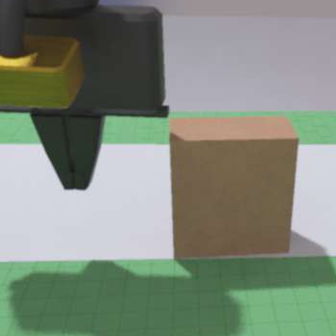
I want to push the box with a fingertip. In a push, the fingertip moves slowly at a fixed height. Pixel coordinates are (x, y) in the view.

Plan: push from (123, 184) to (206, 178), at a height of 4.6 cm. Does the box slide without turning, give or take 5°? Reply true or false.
false
